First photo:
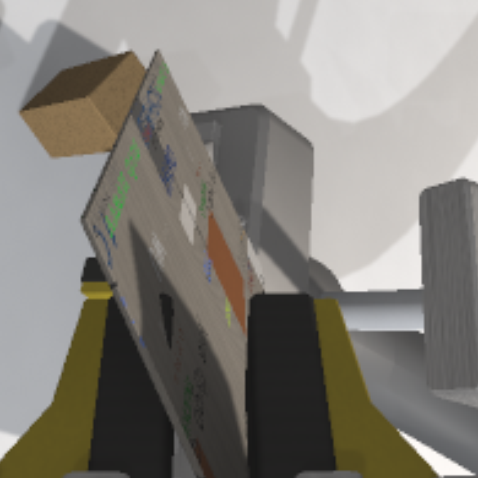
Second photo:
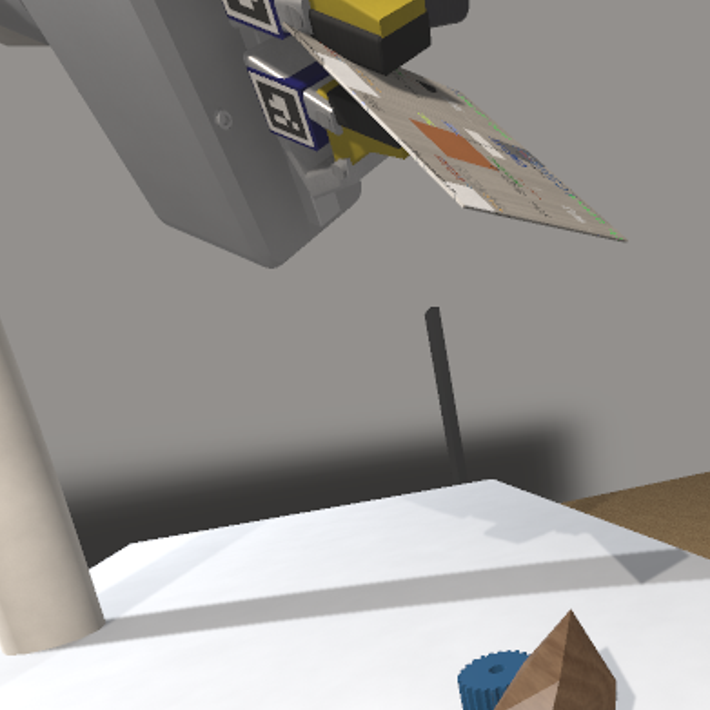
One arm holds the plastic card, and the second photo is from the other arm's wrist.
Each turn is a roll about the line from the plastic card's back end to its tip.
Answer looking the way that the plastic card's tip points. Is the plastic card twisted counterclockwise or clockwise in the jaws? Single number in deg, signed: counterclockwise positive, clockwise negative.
26
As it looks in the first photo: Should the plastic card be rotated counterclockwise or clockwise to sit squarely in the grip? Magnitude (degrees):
26° clockwise
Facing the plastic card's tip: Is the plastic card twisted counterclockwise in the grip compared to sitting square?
no
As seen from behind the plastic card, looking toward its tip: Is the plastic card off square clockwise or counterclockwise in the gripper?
counterclockwise
